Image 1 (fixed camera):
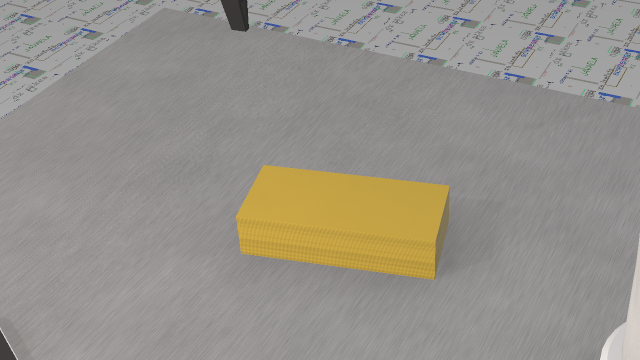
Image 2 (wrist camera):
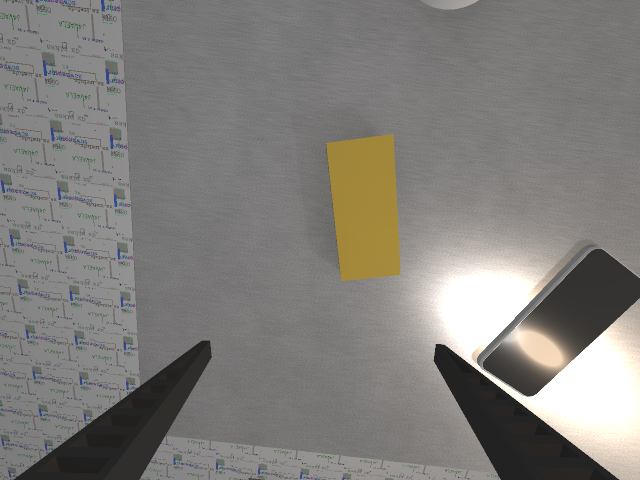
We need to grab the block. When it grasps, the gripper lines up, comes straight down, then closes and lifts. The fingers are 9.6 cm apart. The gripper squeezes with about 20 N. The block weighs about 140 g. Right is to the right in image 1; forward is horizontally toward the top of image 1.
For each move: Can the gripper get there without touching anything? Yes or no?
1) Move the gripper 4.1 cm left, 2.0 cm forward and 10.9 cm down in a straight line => Yes
